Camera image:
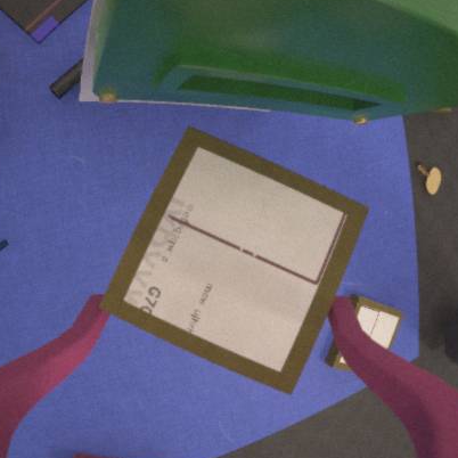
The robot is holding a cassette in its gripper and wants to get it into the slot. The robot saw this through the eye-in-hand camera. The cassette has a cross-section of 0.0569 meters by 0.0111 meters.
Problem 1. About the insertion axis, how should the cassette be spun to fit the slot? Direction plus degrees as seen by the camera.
CW 25°

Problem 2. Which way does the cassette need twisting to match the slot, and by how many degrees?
Clockwise, 25°

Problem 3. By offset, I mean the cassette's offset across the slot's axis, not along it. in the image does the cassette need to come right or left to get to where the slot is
right

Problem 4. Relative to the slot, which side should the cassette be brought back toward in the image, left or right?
Right

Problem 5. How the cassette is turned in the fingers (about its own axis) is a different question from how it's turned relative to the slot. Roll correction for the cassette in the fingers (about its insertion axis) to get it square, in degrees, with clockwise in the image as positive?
-4°

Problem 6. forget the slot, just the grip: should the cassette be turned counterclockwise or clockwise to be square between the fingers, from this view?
counterclockwise

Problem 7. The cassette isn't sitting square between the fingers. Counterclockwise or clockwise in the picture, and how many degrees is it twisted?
Clockwise, 4°

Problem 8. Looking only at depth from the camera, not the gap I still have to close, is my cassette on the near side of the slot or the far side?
It's on the far side.

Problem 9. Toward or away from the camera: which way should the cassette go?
Toward the camera

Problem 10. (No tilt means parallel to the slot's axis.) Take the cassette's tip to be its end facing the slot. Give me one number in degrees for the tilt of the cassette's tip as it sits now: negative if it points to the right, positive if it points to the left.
-22°

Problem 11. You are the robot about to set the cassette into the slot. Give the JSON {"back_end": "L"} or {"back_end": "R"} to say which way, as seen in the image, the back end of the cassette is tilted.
{"back_end": "L"}

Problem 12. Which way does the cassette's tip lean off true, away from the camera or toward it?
Away

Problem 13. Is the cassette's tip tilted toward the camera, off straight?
No.

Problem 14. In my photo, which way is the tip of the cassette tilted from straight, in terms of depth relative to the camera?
Away from the camera
